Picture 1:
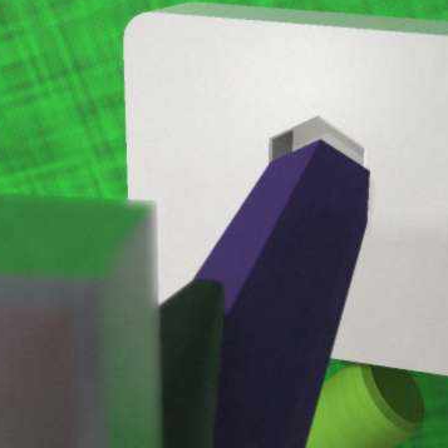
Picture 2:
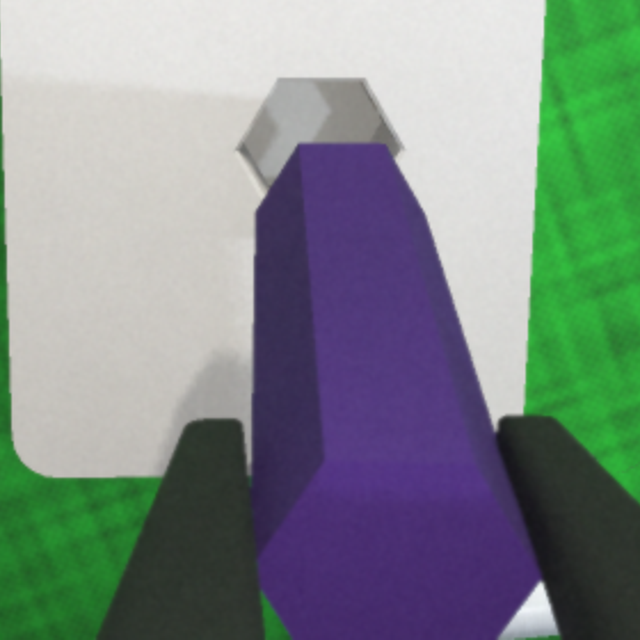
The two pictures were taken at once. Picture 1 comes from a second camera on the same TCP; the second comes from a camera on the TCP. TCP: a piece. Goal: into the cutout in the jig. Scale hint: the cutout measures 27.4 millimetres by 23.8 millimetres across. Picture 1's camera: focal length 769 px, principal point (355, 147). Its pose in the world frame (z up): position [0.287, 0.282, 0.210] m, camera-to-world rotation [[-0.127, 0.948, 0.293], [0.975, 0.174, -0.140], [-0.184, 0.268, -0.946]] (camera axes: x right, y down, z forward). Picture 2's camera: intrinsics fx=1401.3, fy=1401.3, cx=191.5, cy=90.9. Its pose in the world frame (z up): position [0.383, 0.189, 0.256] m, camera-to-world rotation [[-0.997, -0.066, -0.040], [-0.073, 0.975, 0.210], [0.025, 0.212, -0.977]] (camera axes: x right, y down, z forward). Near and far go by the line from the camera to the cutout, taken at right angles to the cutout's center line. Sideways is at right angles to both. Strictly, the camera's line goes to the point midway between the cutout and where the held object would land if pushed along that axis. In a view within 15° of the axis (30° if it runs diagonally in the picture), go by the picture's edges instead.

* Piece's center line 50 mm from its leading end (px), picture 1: (266, 310)
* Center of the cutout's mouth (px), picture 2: (320, 151)
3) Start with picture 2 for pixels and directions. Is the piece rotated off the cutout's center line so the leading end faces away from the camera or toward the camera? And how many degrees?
Toward, 1 degree
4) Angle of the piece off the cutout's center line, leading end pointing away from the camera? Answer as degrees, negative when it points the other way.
-1
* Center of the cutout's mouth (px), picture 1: (316, 170)
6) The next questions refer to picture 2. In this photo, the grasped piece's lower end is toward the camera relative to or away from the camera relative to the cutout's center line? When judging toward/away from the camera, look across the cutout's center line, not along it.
Away
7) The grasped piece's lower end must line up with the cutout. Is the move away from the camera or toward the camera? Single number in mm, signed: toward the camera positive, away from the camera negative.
5
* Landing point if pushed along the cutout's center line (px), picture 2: (325, 180)
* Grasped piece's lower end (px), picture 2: (340, 213)
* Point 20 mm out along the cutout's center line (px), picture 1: (296, 196)
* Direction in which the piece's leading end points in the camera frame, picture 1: [0.13, -0.34, 0.93]
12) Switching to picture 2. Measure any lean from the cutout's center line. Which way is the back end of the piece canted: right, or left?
It's canted left.
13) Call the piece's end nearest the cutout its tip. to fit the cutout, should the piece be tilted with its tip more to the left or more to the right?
left
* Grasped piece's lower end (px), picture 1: (319, 192)
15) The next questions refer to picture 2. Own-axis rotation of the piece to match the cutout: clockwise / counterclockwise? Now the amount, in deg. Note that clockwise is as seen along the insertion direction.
0 degrees
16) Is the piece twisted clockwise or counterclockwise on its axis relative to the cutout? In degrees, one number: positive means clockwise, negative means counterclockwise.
0
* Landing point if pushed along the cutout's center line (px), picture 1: (336, 168)
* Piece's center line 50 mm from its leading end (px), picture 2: (361, 356)
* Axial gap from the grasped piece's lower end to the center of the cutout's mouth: 19 mm
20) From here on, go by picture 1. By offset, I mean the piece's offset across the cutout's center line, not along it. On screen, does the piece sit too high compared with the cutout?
Yes
